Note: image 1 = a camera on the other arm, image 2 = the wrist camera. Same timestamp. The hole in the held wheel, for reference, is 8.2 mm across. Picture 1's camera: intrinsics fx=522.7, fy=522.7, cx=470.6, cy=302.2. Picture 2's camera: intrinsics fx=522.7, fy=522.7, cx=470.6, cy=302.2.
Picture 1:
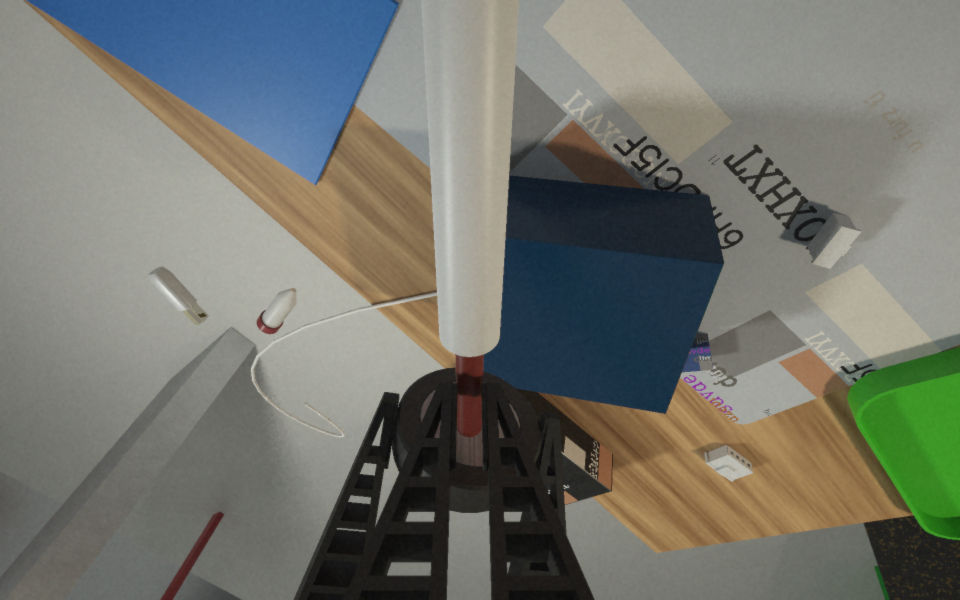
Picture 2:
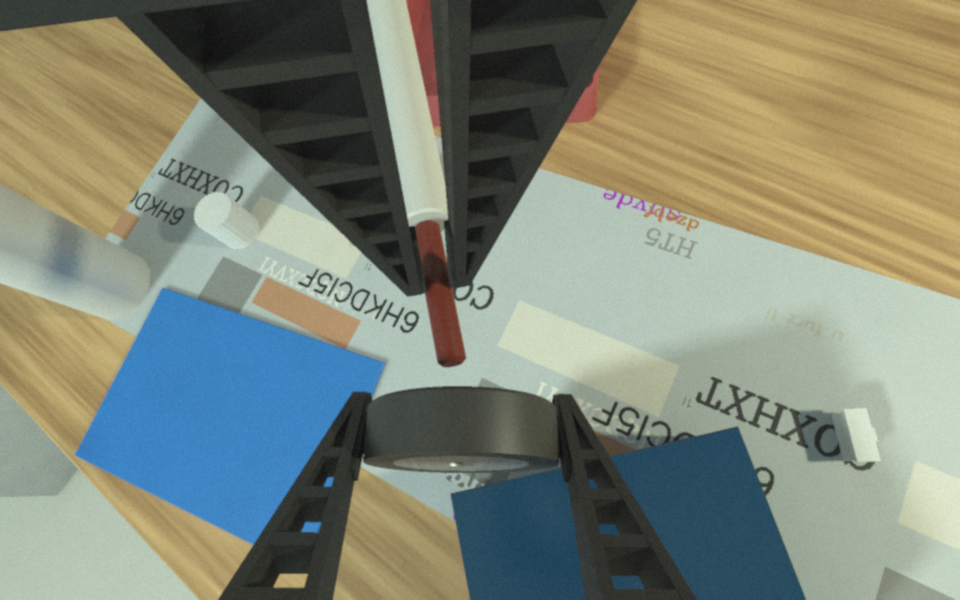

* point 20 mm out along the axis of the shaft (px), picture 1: (469, 470)
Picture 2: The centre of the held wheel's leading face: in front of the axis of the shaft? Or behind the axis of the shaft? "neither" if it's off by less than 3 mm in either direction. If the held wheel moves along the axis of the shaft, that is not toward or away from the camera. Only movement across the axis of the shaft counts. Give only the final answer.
behind
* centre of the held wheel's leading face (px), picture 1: (471, 420)
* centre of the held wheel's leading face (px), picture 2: (462, 407)
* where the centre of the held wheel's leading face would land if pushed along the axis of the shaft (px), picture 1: (471, 403)
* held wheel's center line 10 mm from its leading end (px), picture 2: (461, 455)
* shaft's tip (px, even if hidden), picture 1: (469, 428)
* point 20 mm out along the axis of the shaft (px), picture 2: (471, 462)
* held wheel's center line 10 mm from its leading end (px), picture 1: (463, 442)
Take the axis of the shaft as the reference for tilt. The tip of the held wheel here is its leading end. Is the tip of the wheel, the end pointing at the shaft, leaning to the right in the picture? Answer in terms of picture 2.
Yes
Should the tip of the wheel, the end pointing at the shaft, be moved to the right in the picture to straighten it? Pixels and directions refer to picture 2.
No
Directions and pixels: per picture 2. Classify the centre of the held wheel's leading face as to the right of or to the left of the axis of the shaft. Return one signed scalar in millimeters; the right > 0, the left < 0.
0.2
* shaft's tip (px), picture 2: (452, 364)
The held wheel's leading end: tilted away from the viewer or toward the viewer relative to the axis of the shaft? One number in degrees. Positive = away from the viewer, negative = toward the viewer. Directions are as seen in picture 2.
3
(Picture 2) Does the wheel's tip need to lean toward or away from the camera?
It needs to lean toward the camera.
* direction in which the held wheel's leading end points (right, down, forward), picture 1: [0.21, -0.75, -0.62]
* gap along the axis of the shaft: 8.0 mm
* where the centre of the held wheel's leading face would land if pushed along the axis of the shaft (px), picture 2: (455, 372)
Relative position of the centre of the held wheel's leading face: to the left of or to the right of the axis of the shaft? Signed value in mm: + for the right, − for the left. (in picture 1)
0.5
